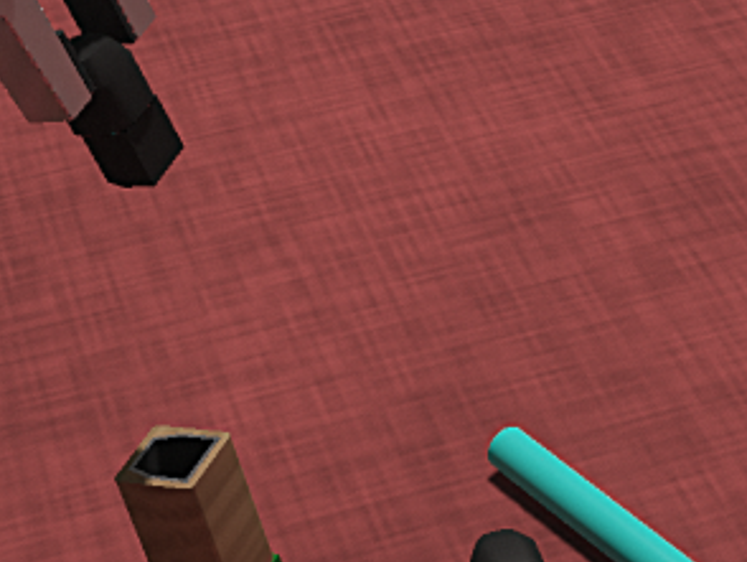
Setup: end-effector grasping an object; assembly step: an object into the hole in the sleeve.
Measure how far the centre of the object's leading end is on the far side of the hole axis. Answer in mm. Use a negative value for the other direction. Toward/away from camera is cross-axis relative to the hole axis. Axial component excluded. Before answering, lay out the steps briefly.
Tip at (144, 168), hole at (172, 456)
Gap along the axis ≈ 64.1 mm
Pushed straight in, it lands at (225, 397)
Its miss has a component of 37.5 px further from the camera
Scale that way ≈ 2.38 px/mm
Offset = 37.5 / 2.38 = 15.8 mm
So: 15.8
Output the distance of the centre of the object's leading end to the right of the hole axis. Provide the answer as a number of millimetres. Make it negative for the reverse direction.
16.4
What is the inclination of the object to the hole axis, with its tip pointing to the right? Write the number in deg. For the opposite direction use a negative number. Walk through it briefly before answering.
Tip at (144, 168)
30 mm back along its center line: (81, 55)
If it were straight, that would be at (101, 47)
The difference has a component of 21.9 px to the left
At about 4.73 px/mm, that's 21.9 / 4.73 = 4.6 mm
Its tail end leans asin(4.6 / 30) = 9° that way, so its tip points to the right
So: 9
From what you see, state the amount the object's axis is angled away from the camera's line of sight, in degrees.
63
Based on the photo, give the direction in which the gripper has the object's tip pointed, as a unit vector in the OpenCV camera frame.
[0.34, 0.69, 0.64]
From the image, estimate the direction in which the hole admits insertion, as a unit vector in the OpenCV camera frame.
[0.20, 0.74, 0.64]
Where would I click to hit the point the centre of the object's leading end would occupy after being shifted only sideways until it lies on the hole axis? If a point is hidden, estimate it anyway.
(84, 225)
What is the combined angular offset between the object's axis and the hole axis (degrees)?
9
